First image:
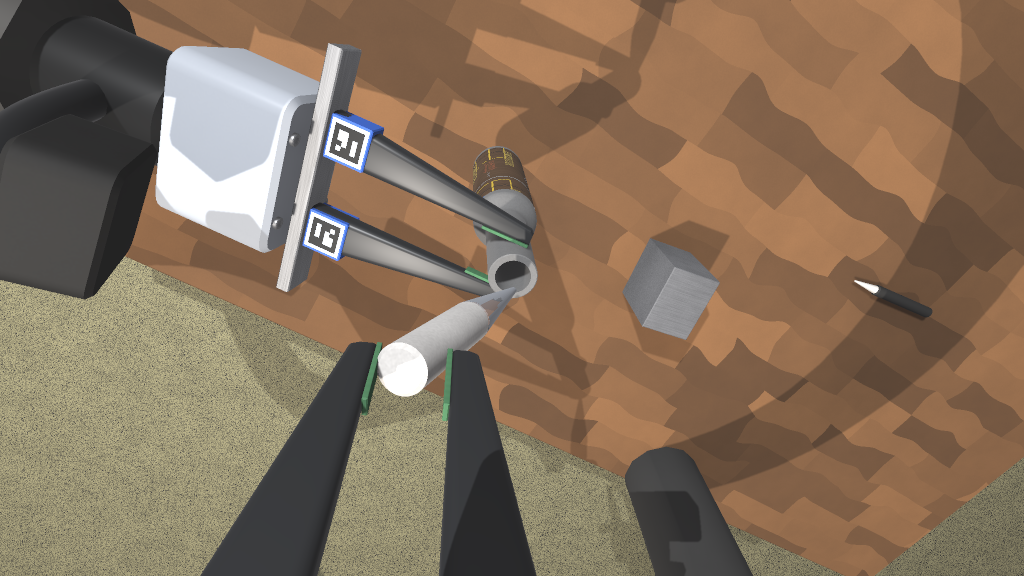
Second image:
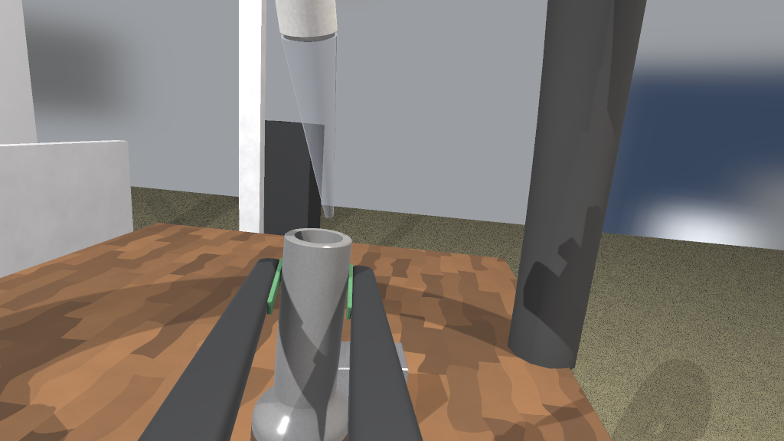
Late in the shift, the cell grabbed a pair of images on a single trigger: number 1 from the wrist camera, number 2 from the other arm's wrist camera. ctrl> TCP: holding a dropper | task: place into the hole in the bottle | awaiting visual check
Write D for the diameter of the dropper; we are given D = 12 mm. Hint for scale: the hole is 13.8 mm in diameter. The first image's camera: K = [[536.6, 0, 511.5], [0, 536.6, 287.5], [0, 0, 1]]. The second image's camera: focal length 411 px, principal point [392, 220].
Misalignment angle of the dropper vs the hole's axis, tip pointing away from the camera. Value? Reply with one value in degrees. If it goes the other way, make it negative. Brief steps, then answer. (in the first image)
Tip at [513, 290]
50 mm back along its center line: [467, 323]
If it were straight, that would be at [524, 372]
The difference has a component of 47.3 px towards the camera
At about 2.88 px/mm, that's 47.3 / 2.88 = 16.4 mm
Its tail end leans asin(16.4 / 50) = 19° that way, so its tip points away from the camera
Final answer: 19

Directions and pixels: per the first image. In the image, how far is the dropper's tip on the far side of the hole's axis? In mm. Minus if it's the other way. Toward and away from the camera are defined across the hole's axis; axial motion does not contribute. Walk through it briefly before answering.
The first image: tip at [513, 290], hole at [513, 277]
The second image: tip at [329, 215], hole at [318, 236]
Let g be the gap along the axis, d the offset away from the first image's camera, and s the offset to the right in the first image
s ≈ -0.6 mm
In the first image it looks 4.9 mm out along the axis: 0.46 g + 0.89 d = 4.9
In the second image it looks 6.1 mm out along the axis: 0.96 g + 0.12 d + 0.24 s = 6.1
Solving: g = 6.2 mm, d = 2.3 mm
Final answer: 2.3

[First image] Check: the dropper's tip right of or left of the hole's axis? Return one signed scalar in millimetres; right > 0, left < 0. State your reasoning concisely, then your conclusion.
Tip at [513, 290], hole at [513, 277]
Gap along the axis ≈ 6.2 mm
Pushed straight in, it lands at [512, 282]
Its miss has a component of 1.6 px left
Scale that way ≈ 2.62 px/mm
Offset = 1.6 / 2.62 = 0.6 mm
Final answer: -0.6

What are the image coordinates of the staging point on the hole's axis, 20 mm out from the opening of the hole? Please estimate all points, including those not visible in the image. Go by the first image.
[516, 303]

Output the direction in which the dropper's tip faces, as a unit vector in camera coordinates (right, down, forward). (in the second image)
[0.00, 0.80, 0.60]

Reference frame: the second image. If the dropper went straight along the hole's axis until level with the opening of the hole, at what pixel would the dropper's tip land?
[327, 236]

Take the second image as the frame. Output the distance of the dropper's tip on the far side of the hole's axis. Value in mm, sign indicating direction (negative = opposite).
0.5

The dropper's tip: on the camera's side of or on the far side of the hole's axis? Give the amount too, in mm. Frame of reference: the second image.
0.5 mm to the far side
